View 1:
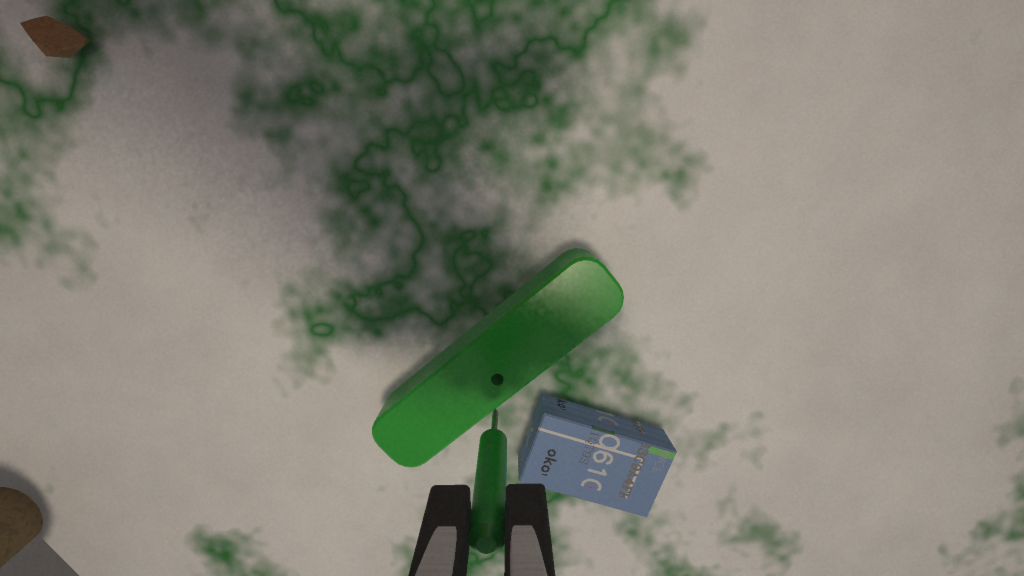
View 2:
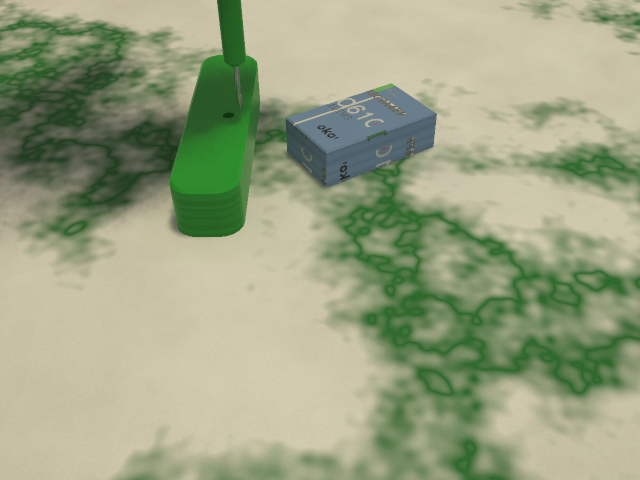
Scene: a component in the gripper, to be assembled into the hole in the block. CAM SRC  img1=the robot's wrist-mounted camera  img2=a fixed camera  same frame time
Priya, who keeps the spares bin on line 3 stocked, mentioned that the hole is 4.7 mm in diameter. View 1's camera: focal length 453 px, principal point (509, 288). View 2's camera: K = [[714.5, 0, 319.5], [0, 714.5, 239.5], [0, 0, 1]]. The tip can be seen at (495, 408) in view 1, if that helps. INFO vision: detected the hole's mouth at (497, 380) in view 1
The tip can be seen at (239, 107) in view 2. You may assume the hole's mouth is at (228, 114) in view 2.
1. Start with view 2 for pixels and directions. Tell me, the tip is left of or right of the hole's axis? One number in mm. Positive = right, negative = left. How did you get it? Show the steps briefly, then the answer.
Tip at (239, 107), hole at (228, 114)
Gap along the axis ≈ 6.4 mm
Pushed straight in, it lands at (241, 121)
Its miss has a component of 12.4 px right
Scale that way ≈ 2.47 px/mm
Offset = 12.4 / 2.47 = 5.0 mm
Final answer: +5.0
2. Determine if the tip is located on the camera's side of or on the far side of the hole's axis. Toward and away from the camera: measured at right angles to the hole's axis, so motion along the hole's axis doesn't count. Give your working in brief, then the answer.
View 2: tip at (239, 107), hole at (228, 114)
View 1: tip at (495, 408), hole at (497, 380)
Let g be the gap along the axis, d the offset away from view 2's camera, and s the offset to the right in view 2
s ≈ 5.0 mm
In view 2 it looks 2.4 mm out along the axis: 0.87 g + 0.5 d = 2.4
In view 1 it looks 10.0 mm out along the axis: 0.42 g - 0.71 d + 0.56 s = 10.0
Solving: g = 6.4 mm, d = -6.4 mm
Final answer: Camera's side
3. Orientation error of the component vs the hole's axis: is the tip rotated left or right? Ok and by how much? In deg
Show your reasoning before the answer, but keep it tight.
Tip at (239, 107)
30 mm back along its center line: (232, 35)
If it were straight, that would be at (232, 35)
The difference has a component of 0.4 px left
At about 2.71 px/mm, that's 0.4 / 2.71 = 0.1 mm
Its rear end leans asin(0.1 / 30) = 0° that way
Final answer: 0°
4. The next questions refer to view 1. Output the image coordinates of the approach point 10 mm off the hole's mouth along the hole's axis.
(496, 392)
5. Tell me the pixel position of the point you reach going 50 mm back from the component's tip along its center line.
(488, 506)
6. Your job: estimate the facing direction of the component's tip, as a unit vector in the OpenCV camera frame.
[0.00, -0.23, 0.97]
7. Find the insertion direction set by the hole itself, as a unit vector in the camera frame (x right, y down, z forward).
[0.00, -0.23, 0.97]
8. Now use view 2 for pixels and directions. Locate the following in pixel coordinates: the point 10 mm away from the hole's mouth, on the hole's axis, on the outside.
(225, 92)
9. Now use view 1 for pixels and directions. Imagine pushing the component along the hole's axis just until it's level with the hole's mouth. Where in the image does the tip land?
(496, 400)
